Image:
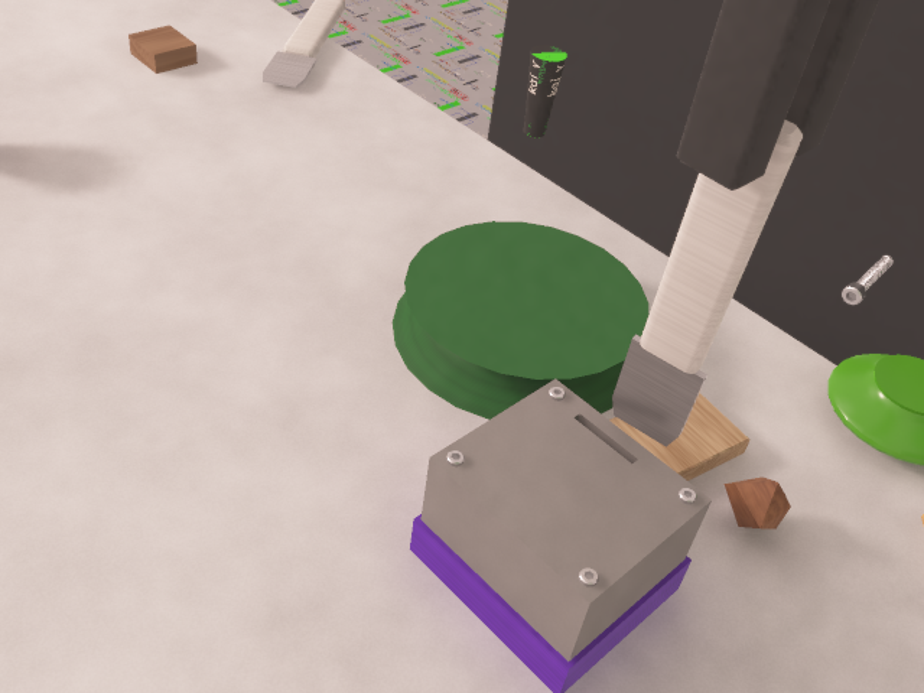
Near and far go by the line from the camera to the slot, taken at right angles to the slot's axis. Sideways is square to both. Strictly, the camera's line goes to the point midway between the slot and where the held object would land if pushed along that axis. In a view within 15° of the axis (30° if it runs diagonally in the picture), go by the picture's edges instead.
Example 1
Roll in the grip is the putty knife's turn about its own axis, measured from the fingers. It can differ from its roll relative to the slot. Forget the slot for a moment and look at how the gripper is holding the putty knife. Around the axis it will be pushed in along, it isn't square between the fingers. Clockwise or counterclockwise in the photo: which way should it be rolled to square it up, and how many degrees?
clockwise, 12 degrees
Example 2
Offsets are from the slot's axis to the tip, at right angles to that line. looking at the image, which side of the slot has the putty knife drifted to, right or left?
right
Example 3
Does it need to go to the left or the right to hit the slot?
left
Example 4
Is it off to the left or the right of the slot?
right
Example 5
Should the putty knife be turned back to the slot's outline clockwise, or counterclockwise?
clockwise
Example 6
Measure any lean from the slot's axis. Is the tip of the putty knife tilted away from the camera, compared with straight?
Yes
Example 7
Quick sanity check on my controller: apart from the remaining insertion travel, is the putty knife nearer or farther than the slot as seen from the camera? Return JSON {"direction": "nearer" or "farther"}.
{"direction": "farther"}
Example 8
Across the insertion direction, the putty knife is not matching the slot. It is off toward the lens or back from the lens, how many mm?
Back from the lens, 6 mm.
